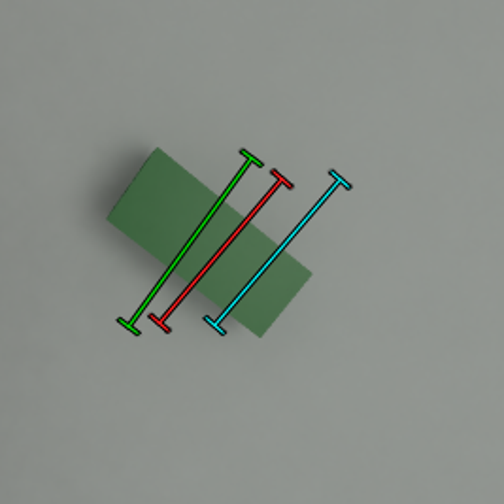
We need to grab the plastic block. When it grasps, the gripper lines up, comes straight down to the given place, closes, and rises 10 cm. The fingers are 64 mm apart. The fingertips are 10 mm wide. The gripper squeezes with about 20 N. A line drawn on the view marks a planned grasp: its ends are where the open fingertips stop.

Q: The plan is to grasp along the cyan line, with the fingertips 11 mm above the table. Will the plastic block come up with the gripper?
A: Yes
